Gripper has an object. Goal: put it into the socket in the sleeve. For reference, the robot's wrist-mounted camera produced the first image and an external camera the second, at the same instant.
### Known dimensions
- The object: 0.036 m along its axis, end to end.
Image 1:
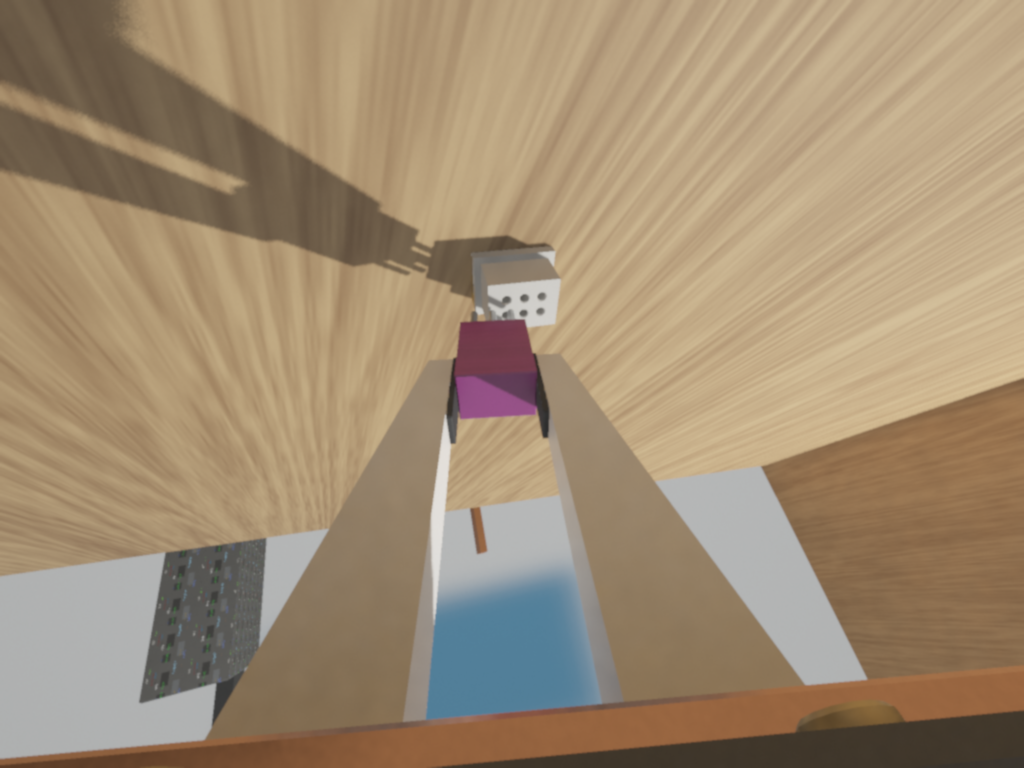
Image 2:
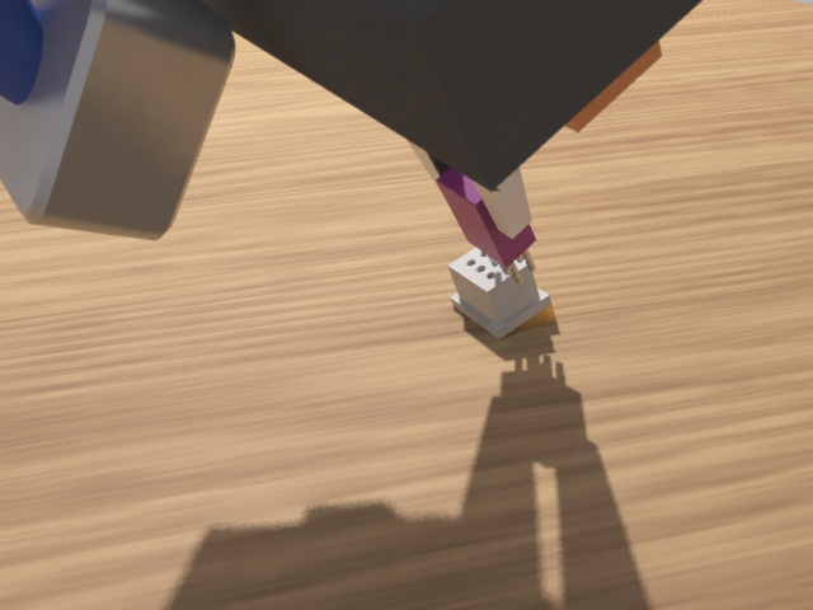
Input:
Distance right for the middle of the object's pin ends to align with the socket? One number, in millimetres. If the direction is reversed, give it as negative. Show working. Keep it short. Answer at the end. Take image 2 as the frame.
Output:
Leading end at x=513, y=266, socket at x=487, y=264
Gap along the axis ≈ 1.7 mm
Pushed straight in, it lands at x=515, y=270
Its miss has a component of 24.0 px right
Scale that way ≈ 3.57 px/mm
Offset = 24.0 / 3.57 = 6.7 mm
So: -6.7
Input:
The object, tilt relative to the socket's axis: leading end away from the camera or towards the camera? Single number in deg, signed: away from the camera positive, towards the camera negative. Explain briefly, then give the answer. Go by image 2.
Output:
If it were straight, the object would be seen about 55° from end-on
It's seen about 41° from end-on
Its back end leans 55 - 41 = 14° towards the camera, so its leading end points away from the camera
So: 14
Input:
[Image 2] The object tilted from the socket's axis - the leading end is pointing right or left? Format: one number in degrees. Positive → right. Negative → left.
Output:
6
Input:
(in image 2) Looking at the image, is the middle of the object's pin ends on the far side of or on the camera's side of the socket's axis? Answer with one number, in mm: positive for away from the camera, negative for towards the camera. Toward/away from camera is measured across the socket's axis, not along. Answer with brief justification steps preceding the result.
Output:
Image 2: leading end at x=513, y=266, socket at x=487, y=264
Image 1: leading end at x=492, y=321, socket at x=523, y=306
Let g be the gap along the axis, d the offset away from image 2's camera, and s the offset to the right in image 2
s ≈ 6.7 mm
In image 2 it looks -2.7 mm out along the axis: 0.82 g + 0.57 d - 0.01 s = -2.7
In image 1 it looks -9.7 mm across the axis (right is positive): 0.66 d - 0.75 s = -9.7
Solving: g = 1.7 mm, d = -7.1 mm
So: -7.1
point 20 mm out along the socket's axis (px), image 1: x=543, y=351
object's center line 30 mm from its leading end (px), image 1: x=496, y=380
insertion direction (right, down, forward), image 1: [-0.22, -0.70, 0.68]
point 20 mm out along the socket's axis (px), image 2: x=469, y=207
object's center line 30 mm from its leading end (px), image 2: x=479, y=194
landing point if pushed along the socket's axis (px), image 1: x=491, y=318
